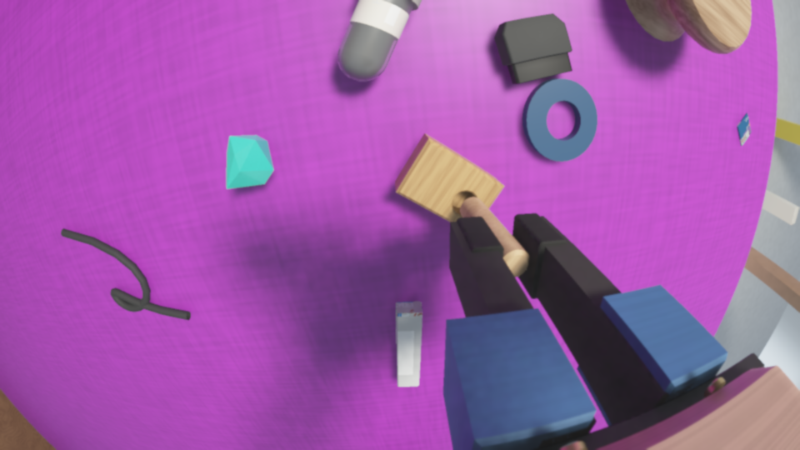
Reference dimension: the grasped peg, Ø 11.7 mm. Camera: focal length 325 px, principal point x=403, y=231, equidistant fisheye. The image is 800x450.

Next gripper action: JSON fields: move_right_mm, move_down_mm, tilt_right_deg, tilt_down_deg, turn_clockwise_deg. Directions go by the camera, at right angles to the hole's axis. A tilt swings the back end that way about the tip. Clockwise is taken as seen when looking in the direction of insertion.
{"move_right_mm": -1.6, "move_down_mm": 0.1, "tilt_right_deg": -4, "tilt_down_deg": -2, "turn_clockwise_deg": 0}
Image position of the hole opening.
x=465, y=203
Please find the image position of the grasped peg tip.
x=471, y=207
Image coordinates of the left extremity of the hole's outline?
x=452, y=203
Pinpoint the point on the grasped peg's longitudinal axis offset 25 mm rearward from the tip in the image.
x=490, y=232
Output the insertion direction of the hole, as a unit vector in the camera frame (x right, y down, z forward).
[-0.05, -0.42, 0.91]
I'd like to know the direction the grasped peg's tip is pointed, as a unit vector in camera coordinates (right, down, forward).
[-0.13, -0.45, 0.88]
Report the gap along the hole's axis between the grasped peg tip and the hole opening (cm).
0.58
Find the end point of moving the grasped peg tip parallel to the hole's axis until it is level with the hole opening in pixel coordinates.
x=468, y=203
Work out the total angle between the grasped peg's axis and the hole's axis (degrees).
5
